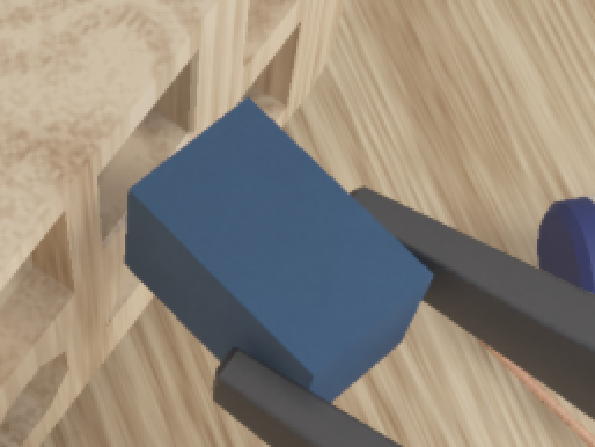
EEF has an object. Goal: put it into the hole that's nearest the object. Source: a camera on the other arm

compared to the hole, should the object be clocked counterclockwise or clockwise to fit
counterclockwise

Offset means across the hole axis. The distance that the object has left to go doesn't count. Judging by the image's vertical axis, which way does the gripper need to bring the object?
Up

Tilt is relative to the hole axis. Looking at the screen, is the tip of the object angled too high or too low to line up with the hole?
Too high

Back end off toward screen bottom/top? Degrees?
Toward screen bottom, 12°

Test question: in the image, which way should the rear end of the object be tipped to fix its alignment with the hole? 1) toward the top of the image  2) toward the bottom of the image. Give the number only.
1

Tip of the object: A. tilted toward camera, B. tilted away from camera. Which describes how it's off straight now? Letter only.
B

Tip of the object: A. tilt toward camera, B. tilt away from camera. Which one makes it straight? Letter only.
A

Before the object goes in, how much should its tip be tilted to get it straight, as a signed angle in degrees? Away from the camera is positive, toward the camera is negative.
-5°
